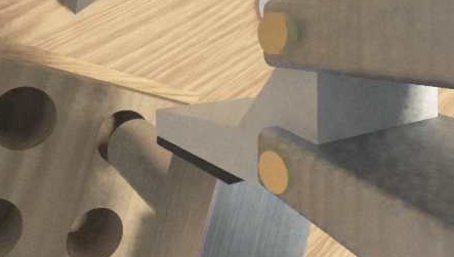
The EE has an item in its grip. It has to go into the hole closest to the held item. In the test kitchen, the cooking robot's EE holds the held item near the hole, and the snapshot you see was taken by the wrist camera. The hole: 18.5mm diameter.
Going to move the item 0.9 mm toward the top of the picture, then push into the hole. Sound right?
Not yet. Swing the item's tail end 3 degrees to the right, pivoting on its tip. Then make that move, and slide it straight in.
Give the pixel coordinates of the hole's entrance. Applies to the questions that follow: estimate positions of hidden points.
x=124, y=137
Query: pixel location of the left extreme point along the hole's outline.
x=96, y=141
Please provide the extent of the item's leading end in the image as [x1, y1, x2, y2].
[107, 119, 160, 175]
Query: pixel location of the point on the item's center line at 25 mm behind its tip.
x=169, y=174
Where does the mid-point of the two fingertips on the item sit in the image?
x=207, y=200
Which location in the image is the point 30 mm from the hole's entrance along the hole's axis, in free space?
x=165, y=164
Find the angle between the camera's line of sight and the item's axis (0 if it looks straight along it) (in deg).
26
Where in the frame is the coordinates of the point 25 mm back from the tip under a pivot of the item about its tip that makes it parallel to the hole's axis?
x=173, y=172
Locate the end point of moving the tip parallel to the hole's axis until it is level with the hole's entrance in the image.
x=125, y=140
